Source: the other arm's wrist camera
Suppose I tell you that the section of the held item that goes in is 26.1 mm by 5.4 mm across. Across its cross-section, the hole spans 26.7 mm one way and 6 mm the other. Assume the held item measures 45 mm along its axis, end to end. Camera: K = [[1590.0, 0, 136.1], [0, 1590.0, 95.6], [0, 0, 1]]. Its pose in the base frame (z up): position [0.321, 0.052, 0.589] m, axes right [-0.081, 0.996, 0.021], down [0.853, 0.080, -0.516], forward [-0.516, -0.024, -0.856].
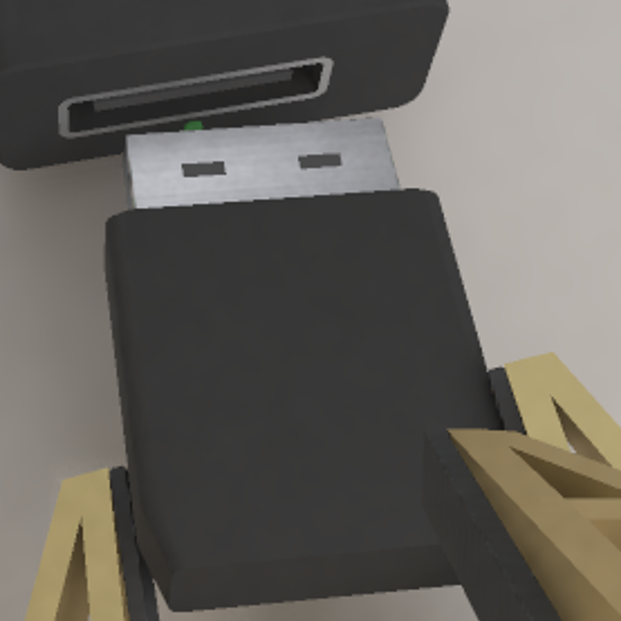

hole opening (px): (195, 97)
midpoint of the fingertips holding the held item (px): (308, 429)
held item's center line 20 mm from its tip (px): (285, 311)
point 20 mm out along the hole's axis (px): (240, 271)
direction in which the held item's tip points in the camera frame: [-0.11, -0.77, 0.62]
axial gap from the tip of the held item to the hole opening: 6.7 mm
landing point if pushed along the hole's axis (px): (236, 84)
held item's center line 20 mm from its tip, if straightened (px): (301, 322)
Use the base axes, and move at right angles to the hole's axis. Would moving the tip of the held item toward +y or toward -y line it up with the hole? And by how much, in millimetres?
-y, 4.0 mm
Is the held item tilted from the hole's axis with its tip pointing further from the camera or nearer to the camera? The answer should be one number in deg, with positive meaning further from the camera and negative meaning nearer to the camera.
9
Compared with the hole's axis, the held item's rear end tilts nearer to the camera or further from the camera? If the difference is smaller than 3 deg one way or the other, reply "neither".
nearer
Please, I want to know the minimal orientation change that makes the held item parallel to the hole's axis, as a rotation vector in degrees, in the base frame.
[-2, 8, 5]
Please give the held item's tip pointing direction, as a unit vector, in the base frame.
[-0.97, -0.19, -0.14]
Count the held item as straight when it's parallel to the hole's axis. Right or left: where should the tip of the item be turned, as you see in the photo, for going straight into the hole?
left
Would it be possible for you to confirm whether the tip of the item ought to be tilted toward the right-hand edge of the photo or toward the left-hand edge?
It ought to be tilted toward the left-hand edge.
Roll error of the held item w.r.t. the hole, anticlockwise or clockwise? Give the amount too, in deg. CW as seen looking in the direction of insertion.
clockwise, 2 deg
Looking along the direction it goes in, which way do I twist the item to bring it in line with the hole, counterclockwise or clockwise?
Twist it 2° counterclockwise.
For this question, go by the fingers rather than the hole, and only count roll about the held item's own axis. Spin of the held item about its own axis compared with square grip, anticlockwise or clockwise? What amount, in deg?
clockwise, 18 deg
